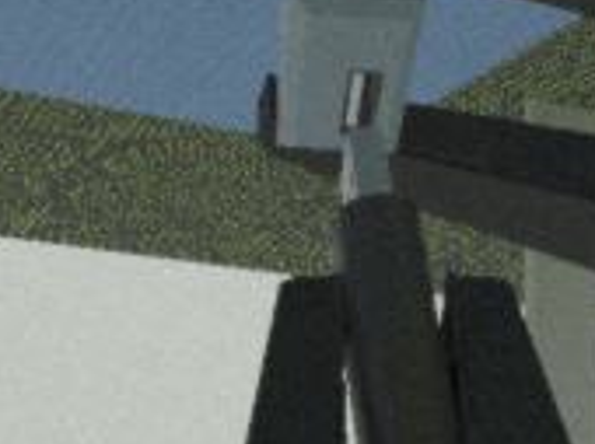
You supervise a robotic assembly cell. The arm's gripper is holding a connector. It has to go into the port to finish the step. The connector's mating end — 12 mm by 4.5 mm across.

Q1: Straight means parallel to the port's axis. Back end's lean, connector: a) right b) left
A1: a
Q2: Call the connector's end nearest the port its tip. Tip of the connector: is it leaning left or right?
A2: Left.
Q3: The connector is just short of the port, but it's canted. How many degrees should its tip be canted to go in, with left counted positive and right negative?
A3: -5°
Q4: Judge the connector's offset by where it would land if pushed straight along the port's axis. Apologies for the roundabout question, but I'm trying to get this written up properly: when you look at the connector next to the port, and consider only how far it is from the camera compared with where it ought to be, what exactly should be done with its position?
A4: Move it farther from the camera
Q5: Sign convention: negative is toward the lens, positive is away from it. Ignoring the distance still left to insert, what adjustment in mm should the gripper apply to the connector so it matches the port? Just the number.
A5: 1
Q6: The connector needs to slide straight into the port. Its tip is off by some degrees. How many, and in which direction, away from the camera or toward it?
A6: 9 degrees, toward the camera.
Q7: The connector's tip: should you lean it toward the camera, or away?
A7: away
